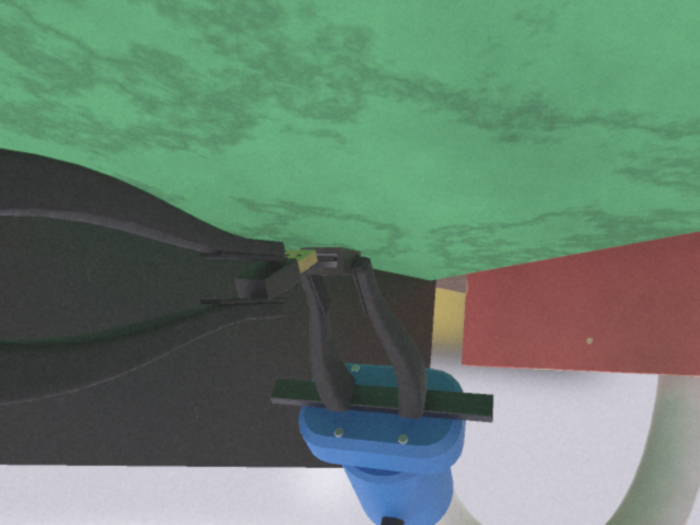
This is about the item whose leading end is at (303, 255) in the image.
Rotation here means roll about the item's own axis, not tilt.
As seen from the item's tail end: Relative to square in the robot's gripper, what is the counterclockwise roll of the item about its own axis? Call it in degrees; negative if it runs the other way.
-3
